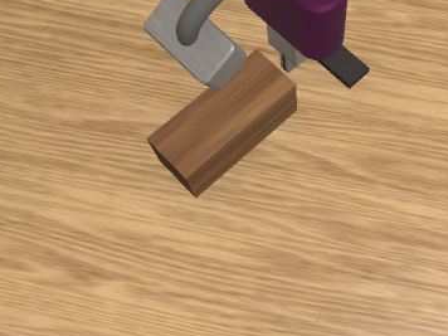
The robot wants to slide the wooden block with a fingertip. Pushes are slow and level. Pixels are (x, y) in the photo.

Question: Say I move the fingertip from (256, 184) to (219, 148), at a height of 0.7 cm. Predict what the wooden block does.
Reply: It slides, and turns clockwise by about 10° (seen from above).
